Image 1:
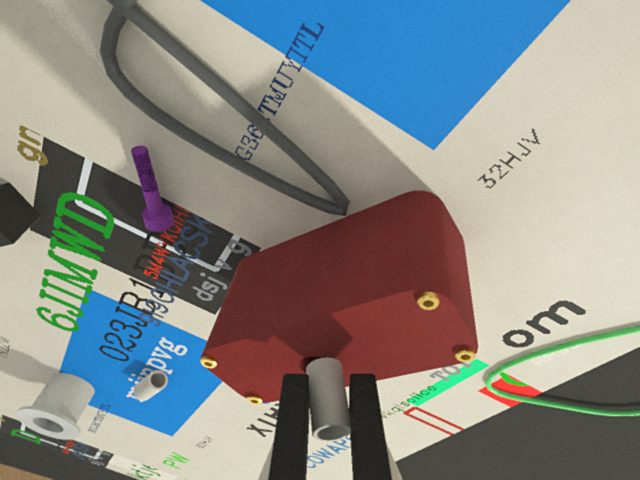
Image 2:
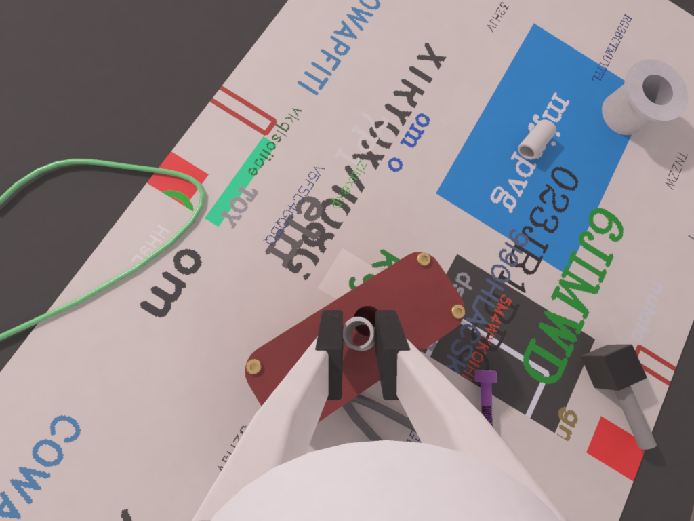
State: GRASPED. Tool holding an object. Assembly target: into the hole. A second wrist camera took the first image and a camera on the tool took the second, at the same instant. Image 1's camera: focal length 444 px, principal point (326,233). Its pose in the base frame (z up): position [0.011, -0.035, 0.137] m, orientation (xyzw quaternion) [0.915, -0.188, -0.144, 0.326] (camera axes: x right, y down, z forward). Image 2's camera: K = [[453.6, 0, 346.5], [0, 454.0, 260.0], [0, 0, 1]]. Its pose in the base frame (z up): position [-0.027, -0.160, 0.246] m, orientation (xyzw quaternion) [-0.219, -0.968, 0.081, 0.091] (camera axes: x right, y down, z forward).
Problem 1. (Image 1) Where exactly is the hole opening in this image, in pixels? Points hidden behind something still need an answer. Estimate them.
(317,366)

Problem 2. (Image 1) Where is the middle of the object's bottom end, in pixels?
(324,367)

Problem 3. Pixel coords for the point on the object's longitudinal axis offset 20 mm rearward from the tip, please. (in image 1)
(331,425)

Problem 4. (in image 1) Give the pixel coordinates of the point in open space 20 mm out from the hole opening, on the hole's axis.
(307,420)

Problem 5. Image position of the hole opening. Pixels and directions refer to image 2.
(367,320)

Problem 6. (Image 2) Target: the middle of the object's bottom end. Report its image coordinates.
(362,335)

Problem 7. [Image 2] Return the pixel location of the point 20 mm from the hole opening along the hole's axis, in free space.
(377,317)

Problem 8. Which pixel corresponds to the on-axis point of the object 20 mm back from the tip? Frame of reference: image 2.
(358,333)

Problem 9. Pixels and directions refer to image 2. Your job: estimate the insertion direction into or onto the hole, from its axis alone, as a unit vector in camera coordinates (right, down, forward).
[-0.14, 0.20, 0.97]

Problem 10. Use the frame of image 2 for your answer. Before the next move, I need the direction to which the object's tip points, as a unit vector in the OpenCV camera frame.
[0.11, 0.20, 0.97]

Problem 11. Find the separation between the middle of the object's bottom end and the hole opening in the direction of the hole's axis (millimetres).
4 mm

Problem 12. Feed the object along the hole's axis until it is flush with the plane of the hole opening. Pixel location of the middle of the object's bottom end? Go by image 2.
(360,336)

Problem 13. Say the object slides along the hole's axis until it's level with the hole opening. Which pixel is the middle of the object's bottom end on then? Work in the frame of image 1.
(326,357)

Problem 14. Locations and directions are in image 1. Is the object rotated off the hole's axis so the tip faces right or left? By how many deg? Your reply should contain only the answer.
Left, 14 degrees

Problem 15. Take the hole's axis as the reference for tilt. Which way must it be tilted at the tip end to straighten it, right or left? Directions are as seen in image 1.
right

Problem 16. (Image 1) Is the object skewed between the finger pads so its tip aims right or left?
Left

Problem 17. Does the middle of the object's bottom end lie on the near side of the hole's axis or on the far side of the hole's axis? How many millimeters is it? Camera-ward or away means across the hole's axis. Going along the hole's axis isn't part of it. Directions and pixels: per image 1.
Near side, 7 mm

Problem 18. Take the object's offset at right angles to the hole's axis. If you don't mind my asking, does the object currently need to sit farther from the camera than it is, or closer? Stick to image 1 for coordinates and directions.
farther

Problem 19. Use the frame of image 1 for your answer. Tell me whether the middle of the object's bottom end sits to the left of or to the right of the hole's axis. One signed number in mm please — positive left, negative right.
-3

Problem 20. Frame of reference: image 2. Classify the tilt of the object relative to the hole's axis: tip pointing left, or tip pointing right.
Right

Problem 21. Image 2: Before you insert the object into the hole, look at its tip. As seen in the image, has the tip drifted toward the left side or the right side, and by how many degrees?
The right side, 14 degrees
